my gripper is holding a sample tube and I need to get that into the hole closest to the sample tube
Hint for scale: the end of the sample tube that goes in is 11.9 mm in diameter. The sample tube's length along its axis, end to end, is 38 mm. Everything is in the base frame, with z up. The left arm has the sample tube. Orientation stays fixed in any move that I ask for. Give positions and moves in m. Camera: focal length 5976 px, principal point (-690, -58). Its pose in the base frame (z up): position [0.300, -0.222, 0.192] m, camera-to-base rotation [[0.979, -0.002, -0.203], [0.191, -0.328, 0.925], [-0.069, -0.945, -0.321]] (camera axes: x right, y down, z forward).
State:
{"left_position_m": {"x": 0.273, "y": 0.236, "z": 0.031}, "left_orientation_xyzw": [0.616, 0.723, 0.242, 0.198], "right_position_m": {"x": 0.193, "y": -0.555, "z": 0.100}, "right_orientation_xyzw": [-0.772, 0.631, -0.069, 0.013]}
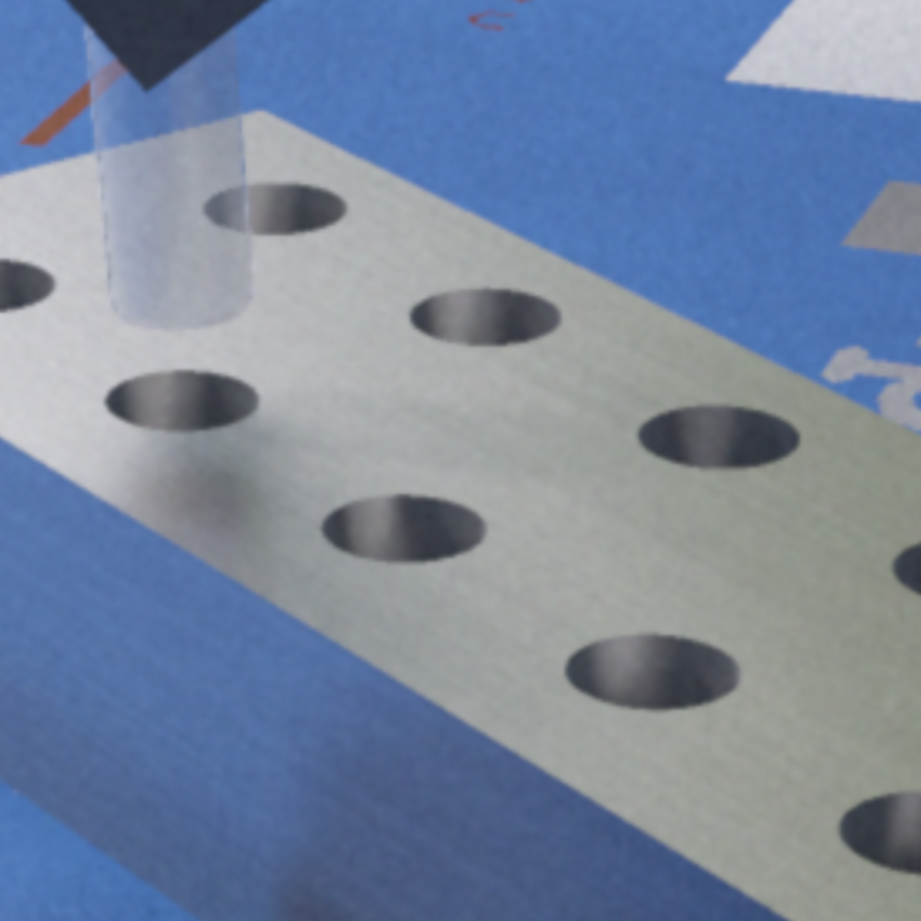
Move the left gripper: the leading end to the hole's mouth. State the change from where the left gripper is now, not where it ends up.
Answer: {"x": 0.000, "y": 0.000, "z": -0.008}
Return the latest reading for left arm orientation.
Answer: [0.616, 0.723, 0.242, 0.198]
